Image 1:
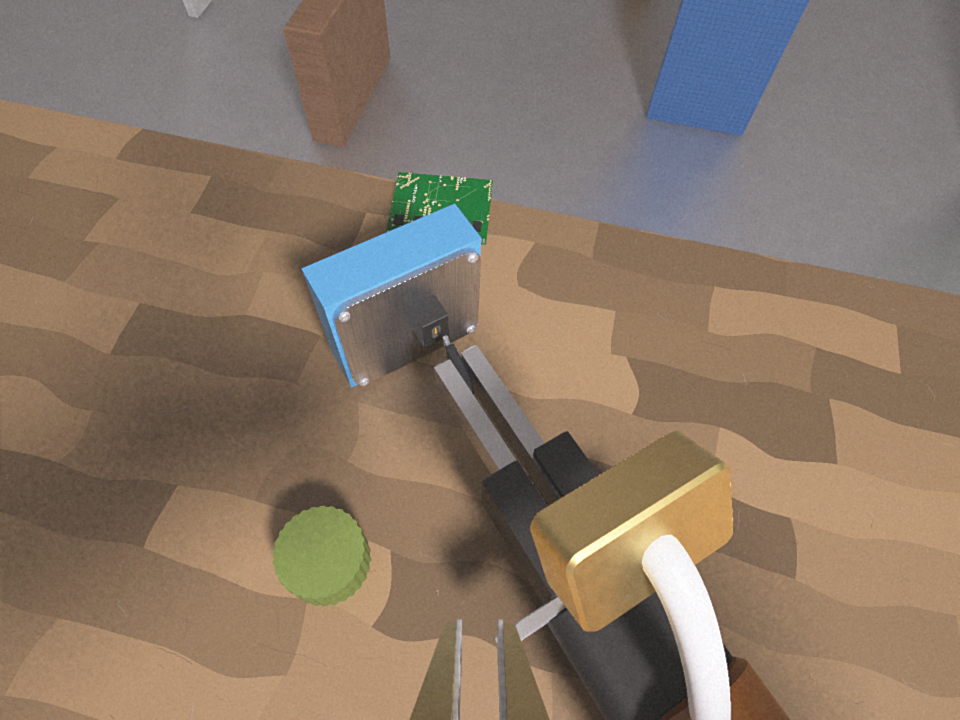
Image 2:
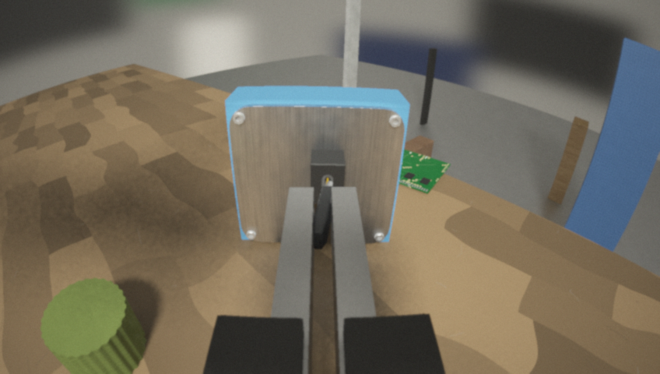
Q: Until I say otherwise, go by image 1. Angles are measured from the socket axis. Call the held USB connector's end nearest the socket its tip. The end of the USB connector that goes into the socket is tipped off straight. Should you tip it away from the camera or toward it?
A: toward
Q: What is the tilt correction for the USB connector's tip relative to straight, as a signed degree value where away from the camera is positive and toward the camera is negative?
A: -2°
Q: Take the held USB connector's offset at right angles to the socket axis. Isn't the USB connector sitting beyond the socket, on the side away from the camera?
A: No
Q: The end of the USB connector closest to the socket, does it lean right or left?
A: It leans right.
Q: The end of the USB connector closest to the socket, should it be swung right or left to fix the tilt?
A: It should be swung left.
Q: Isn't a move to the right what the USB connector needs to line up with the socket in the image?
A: No
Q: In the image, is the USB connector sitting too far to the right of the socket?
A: Yes
